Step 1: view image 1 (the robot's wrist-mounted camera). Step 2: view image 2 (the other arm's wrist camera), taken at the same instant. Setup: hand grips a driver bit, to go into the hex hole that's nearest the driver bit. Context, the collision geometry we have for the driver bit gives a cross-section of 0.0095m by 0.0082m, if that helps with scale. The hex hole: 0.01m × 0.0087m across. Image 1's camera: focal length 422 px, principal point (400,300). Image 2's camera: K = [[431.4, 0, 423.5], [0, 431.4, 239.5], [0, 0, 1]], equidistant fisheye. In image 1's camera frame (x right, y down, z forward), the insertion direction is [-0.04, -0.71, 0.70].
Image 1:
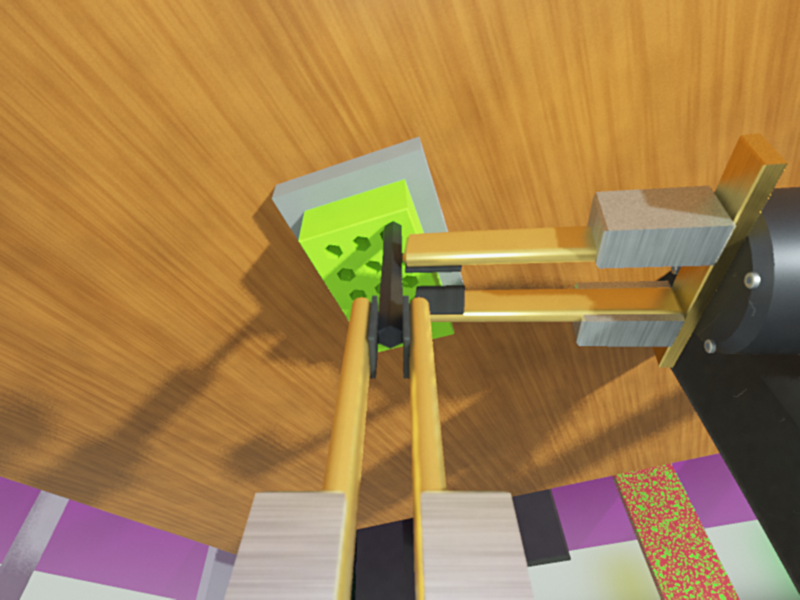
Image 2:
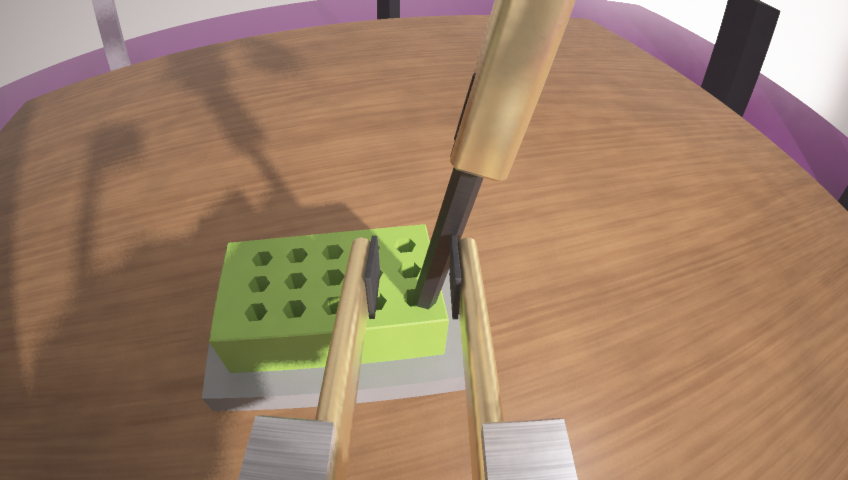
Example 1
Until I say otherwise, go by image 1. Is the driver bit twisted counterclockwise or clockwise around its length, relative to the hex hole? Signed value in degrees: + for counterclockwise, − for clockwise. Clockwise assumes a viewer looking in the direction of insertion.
-18
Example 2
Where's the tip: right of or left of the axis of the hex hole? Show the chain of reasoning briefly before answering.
Tip at (393,229), hex hole at (389,235)
Gap along the axis ≈ 0.9 mm
Pushed straight in, it lands at (393,228)
Its miss has a component of 3.8 px right
Scale that way ≈ 2.12 px/mm
Offset = 3.8 / 2.12 = 1.8 mm
Answer: Right
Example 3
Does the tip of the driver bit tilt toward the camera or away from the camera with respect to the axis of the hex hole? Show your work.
Tip at (393,229)
50 mm back along its center line: (391,287)
If it were straight, that would be at (397,306)
The difference has a component of 17.1 px toward the camera
At about 1.88 px/mm, that's 17.1 / 1.88 = 9.1 mm
Its back end leans asin(9.1 / 50) = 10° that way, so its tip points away from the camera
Answer: Away
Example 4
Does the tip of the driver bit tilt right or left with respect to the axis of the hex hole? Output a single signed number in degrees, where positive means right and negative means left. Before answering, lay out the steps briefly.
Tip at (393,229)
50 mm back along its center line: (391,287)
If it were straight, that would be at (397,306)
The difference has a component of 5.0 px left
At about 2.65 px/mm, that's 5.0 / 2.65 = 1.9 mm
Its back end leans asin(1.9 / 50) = 2° that way, so its tip points right
Answer: 2
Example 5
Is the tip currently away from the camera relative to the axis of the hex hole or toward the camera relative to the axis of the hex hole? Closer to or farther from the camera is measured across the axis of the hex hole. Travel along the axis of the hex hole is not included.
Toward
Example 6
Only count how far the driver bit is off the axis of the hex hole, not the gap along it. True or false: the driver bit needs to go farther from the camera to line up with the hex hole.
True
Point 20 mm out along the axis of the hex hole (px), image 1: (391,262)
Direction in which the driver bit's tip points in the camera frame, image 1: [0.00, -0.57, 0.82]
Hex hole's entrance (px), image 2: (414,297)
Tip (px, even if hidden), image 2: (424,300)
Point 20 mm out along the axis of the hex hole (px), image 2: (415,263)
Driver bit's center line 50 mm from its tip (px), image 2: (458,202)
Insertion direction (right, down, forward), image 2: [-0.03, 0.71, 0.70]
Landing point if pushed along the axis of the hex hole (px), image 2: (423,302)
